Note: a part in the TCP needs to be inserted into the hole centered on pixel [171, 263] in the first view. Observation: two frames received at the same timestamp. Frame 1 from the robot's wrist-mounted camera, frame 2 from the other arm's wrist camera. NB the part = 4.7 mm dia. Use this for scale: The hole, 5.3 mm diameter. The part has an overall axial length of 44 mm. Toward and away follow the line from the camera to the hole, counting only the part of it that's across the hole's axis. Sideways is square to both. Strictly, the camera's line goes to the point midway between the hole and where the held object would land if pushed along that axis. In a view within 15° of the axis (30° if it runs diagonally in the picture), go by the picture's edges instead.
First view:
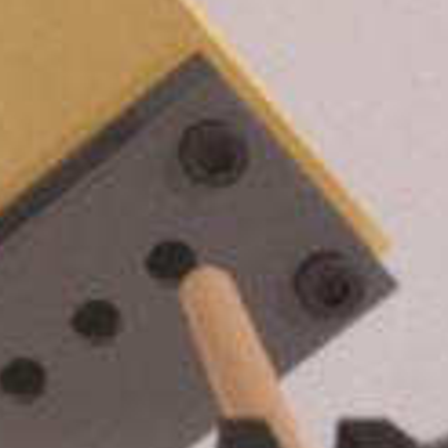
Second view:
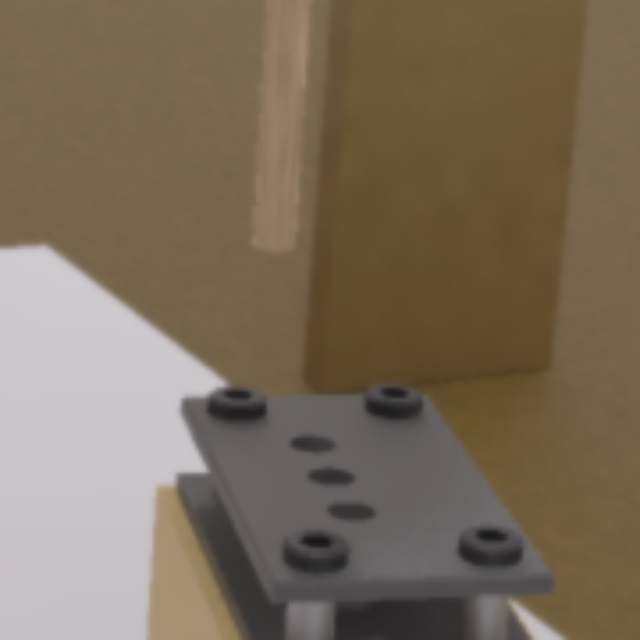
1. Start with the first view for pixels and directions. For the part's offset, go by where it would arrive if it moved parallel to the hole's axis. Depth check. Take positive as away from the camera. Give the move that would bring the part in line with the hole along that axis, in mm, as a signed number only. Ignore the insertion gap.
+6

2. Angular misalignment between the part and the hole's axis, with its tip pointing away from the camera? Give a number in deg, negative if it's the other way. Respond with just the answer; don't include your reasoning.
0.6
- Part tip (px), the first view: [207, 292]
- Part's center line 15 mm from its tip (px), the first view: [238, 368]
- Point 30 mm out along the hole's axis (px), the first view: [230, 399]
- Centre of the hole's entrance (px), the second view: [312, 444]
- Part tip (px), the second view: [274, 245]
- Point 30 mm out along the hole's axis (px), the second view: [332, 190]
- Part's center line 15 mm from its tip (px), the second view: [281, 116]
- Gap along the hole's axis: 22 mm
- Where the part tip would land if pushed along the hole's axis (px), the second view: [260, 433]
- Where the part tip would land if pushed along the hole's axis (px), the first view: [166, 204]
